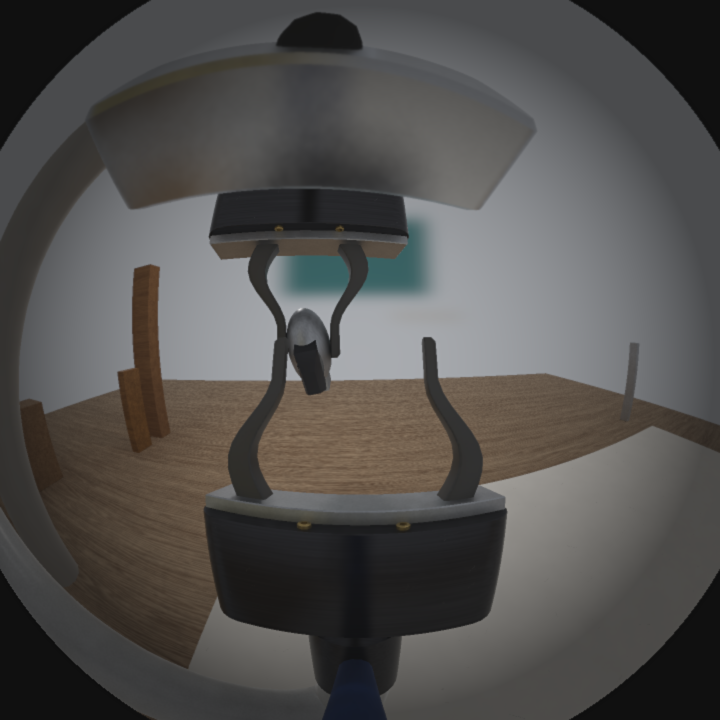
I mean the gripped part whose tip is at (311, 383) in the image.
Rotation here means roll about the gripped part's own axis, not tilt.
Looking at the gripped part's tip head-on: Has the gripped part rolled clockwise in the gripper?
no
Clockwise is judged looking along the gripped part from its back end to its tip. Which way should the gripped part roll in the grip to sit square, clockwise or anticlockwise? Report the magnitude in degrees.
12° anticlockwise
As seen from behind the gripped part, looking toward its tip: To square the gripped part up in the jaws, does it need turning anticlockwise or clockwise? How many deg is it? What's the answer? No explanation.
12° anticlockwise
